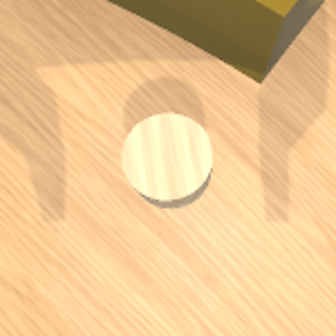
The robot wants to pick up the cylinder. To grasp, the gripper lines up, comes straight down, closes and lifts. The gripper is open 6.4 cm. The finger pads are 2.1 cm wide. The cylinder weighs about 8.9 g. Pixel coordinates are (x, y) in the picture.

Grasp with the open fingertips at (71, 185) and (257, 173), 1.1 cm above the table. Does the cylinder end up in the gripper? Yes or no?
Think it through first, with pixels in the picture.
Way in: clear.
The fingers overlap it by 1.2 cm from their tips.
Width at the pads: 2.8 cm
Once gripped, the pads press on it head-on.
Weight: about 8.9 g
Center of mass: (169, 163), 0.5 cm horizontally from the middle of where it's gripped
The pads can hold that.
Answer: Yes
